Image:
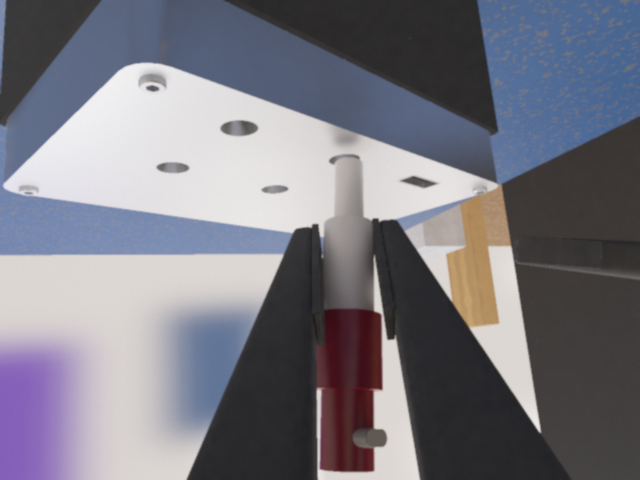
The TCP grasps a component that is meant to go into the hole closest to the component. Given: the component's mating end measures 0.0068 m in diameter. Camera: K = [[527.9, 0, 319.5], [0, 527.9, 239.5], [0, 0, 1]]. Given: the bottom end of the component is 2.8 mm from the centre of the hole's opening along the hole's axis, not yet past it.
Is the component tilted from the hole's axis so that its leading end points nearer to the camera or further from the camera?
further

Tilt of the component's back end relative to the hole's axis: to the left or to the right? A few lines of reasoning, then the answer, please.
Leading end at [349, 163]
50 mm back along its center line: [347, 384]
If it were straight, that would be at [369, 384]
The difference has a component of 21.8 px to the left
At about 4.8 px/mm, that's 21.8 / 4.8 = 4.5 mm
Its back end leans asin(4.5 / 50) = 5° that way, so its leading end points to the right
So: left

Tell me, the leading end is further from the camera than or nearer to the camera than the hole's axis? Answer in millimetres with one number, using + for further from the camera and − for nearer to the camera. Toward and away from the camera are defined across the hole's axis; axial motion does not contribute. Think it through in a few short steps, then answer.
Leading end at [349, 163], hole at [344, 159]
Gap along the axis ≈ 2.8 mm
Pushed straight in, it lands at [348, 152]
Its miss has a component of 6.7 px nearer to the camera
Scale that way ≈ 1.53 px/mm
Offset = 6.7 / 1.53 = 4.4 mm
So: -4.4
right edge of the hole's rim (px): [360, 158]
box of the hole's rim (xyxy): [328, 153, 360, 165]
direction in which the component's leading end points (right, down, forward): [0.02, -0.95, 0.32]
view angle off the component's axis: 63 degrees
